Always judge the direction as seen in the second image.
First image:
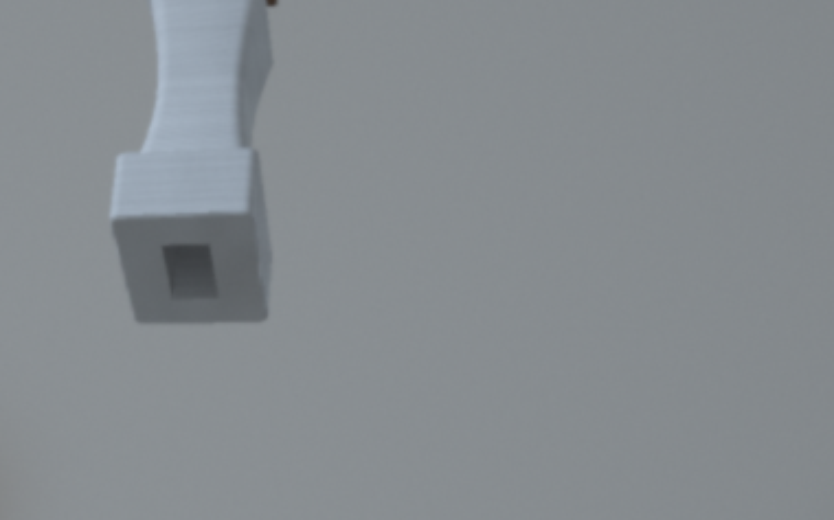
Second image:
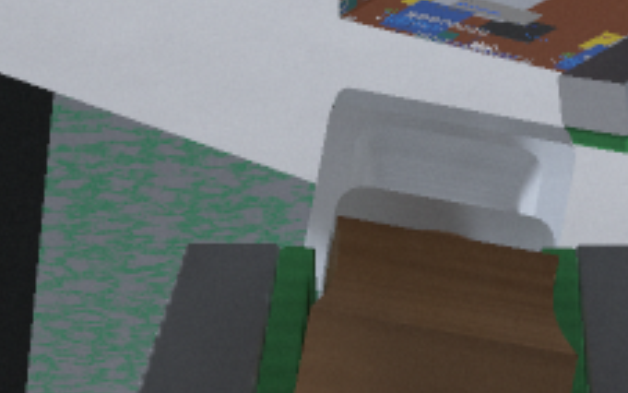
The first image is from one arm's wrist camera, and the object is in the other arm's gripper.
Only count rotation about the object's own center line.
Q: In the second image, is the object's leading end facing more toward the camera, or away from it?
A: Away
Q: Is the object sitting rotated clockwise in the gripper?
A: Yes
